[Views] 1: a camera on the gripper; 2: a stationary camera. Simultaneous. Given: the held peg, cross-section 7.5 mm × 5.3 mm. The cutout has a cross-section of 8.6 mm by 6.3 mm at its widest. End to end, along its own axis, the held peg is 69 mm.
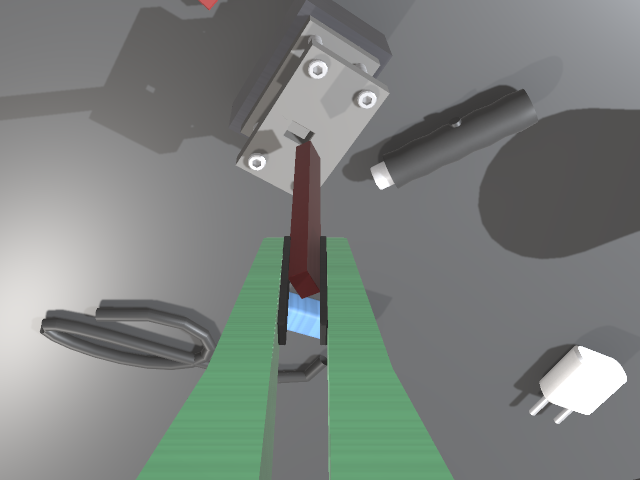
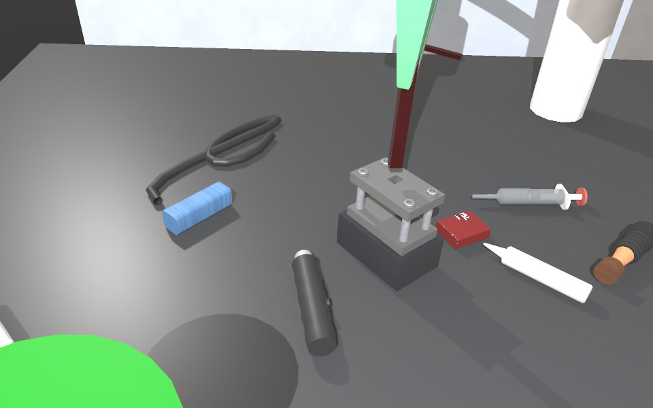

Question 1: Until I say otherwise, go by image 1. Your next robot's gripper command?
Tilt the held peg's tail end 2 degrees to the right, pivoting on its tip. Turn it 31 degrees anticlockwise, as seen from its tail end. Move the held peg 3.0 mm to the left and 1.3 mm nearer to the camera. Then push it straight in.
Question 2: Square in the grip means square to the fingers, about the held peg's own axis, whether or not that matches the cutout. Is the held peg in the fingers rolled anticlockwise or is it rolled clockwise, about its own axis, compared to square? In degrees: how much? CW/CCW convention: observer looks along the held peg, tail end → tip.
26 degrees anticlockwise
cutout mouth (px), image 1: [298, 134]
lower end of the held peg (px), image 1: [308, 152]
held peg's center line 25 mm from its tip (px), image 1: [307, 191]
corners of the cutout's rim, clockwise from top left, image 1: [292, 121], [314, 133], [304, 147], [283, 135]
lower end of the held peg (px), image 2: [394, 166]
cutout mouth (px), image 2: [395, 178]
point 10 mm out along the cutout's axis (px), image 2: [397, 165]
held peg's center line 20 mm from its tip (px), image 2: [399, 136]
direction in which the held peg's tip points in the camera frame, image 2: [-0.05, 0.81, 0.58]
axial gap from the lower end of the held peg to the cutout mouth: 10.9 mm
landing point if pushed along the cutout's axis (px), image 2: [392, 181]
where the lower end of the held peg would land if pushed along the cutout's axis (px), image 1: [307, 137]
